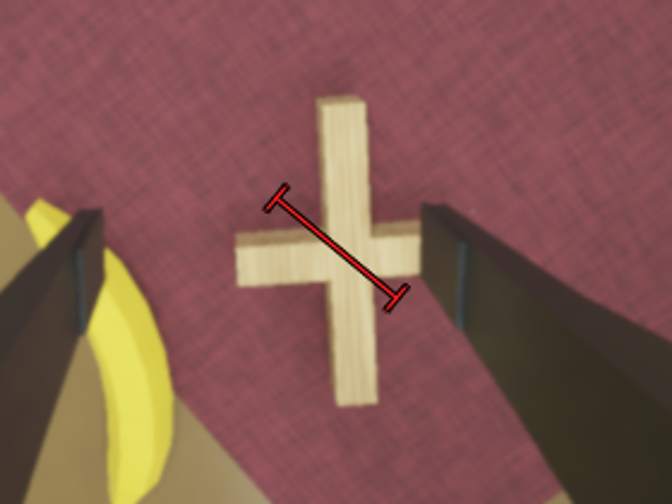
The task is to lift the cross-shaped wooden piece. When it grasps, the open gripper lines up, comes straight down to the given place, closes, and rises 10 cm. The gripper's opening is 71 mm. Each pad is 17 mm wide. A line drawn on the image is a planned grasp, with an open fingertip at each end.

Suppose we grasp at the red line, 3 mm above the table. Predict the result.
It's held firmly, and lifts cleanly.
